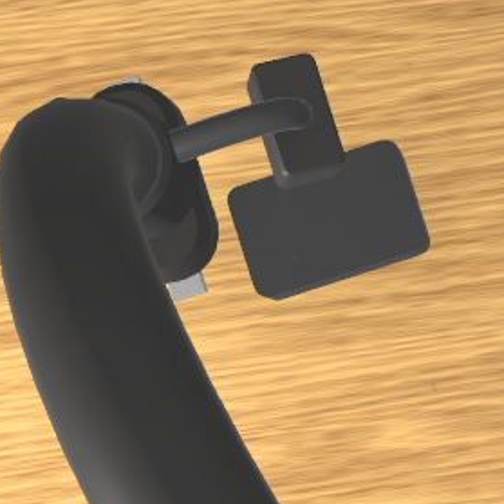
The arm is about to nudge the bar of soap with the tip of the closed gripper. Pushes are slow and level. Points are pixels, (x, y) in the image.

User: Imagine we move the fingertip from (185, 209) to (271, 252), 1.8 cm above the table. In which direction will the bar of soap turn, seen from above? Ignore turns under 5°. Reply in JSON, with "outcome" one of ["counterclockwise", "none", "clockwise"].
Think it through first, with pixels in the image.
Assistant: In the image, it goes mostly right.
The center of mass is at (330, 221).
The push's line passes below the center of mass.
Pushing right, below the center of mass, turns it counterclockwise.
Answer: {"outcome": "counterclockwise"}
